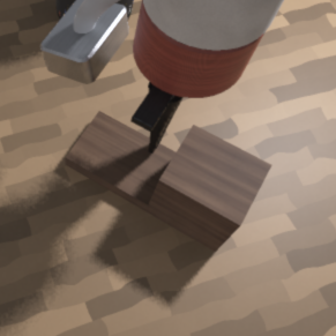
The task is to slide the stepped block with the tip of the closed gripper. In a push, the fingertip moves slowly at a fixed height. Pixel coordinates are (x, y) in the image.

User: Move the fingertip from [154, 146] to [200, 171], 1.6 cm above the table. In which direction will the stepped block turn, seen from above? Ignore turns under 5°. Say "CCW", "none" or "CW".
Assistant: CW
